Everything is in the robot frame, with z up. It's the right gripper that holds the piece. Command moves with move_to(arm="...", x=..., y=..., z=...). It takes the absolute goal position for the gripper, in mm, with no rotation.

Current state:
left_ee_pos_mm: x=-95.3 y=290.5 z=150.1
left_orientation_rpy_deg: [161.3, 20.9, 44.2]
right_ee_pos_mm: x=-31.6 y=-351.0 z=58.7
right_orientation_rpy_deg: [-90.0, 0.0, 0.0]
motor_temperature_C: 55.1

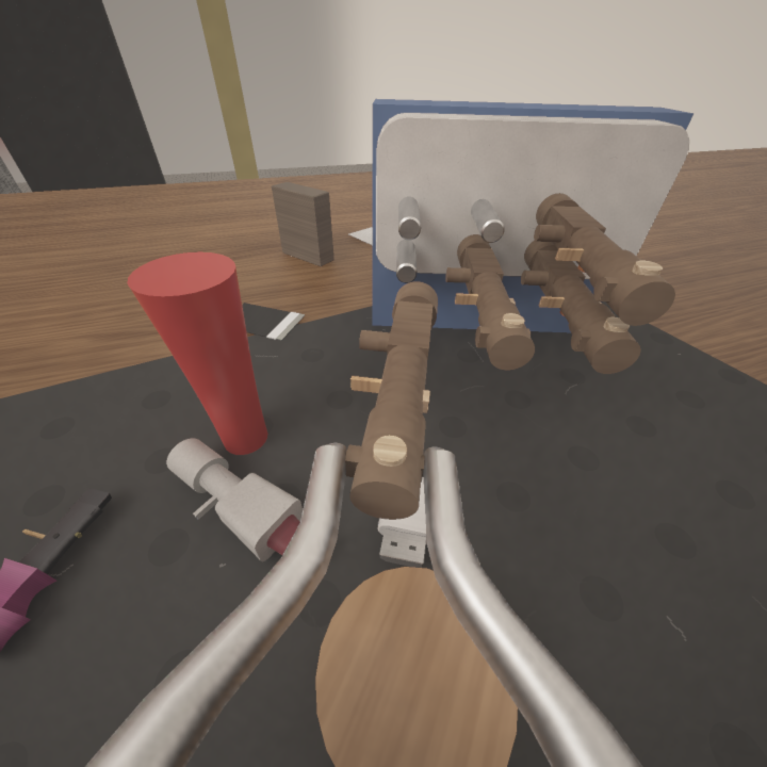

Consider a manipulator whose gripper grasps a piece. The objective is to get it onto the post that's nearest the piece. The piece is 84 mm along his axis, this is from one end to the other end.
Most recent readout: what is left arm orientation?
[161.3, 20.9, 44.2]
